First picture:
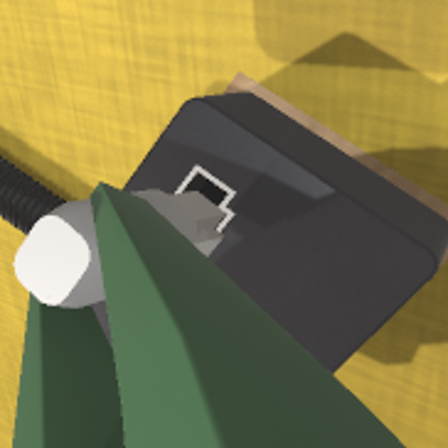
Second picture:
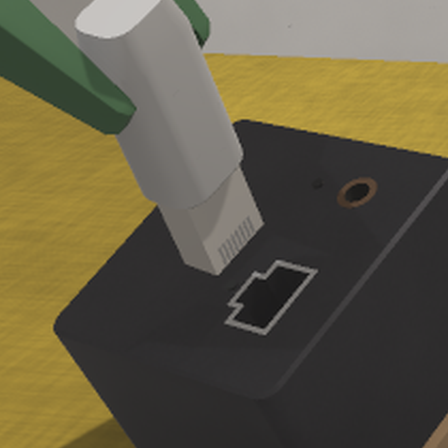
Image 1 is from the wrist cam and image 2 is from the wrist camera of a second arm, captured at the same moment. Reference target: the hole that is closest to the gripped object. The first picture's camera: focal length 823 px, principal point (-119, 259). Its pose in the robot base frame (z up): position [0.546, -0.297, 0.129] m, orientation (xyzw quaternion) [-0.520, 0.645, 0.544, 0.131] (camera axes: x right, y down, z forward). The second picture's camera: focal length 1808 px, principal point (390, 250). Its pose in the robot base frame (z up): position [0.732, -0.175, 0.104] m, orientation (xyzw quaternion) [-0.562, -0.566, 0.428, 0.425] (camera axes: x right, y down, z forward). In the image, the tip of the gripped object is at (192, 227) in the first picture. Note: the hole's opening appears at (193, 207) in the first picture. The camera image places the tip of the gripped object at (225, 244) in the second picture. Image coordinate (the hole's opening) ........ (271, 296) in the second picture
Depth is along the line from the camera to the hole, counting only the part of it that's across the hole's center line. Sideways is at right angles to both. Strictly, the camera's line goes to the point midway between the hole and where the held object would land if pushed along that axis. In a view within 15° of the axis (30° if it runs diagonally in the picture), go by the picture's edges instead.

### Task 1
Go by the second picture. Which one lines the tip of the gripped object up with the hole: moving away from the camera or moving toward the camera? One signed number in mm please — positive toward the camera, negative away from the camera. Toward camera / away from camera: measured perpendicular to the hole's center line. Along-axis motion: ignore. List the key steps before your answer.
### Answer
The second picture: leading end at (225, 244), hole at (271, 296)
The first picture: leading end at (192, 227), hole at (193, 207)
Let g be the gap along the axis, d the offset away from the second picture's camera, and s the offset to the right in the second picture
s ≈ -2.1 mm
In the second picture it looks 10.3 mm out along the axis: 0.79 g + 0.62 d = 10.3
In the first picture it looks 3.1 mm across the axis (down is positive): 1.0 d - 0.05 s = 3.1
Solving: g = 10.7 mm, d = 3.0 mm
Answer: 3.0
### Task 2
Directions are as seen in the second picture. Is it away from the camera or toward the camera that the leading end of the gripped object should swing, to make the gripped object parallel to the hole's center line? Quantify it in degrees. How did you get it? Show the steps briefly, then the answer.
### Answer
If it were straight, the gripped object would be seen about 54° from end-on
It's seen about 49° from end-on
Its rear end leans 54 - 49 = 5° toward the camera, so its leading end points away from the camera
Answer: Toward, 5 deg
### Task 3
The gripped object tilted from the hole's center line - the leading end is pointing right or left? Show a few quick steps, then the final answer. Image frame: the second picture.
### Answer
Leading end at (225, 244)
30 mm back along its center line: (159, 97)
If it were straight, that would be at (137, 96)
The difference has a component of 18.7 px right
At about 7.12 px/mm, that's 18.7 / 7.12 = 2.6 mm
Its rear end leans asin(2.6 / 30) = 5° that way, so its leading end points left
Answer: Left
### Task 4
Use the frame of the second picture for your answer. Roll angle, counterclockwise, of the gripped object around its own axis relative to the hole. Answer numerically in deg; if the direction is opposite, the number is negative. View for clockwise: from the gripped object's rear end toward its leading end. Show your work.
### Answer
Across its leading end, its midline runs from (201, 270) to (248, 219)
Matched to the hole, that would run from (201, 270) to (248, 219)
So it's rolled about 0°
Answer: 0
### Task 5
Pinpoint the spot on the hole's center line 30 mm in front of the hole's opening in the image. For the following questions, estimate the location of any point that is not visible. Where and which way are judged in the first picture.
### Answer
(136, 233)
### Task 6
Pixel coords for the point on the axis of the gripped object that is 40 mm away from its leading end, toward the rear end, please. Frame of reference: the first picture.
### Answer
(73, 255)
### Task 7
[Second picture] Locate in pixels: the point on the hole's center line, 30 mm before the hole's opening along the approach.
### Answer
(188, 154)
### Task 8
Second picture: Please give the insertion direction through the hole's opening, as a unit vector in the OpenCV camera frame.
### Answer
[0.36, 0.70, 0.62]
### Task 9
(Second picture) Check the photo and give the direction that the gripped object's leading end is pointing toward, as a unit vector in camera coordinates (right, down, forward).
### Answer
[0.24, 0.69, 0.68]
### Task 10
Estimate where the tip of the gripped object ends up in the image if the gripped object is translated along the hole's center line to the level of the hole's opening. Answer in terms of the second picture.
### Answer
(253, 293)
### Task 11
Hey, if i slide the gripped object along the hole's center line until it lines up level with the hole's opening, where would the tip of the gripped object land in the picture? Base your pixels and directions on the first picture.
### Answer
(210, 218)
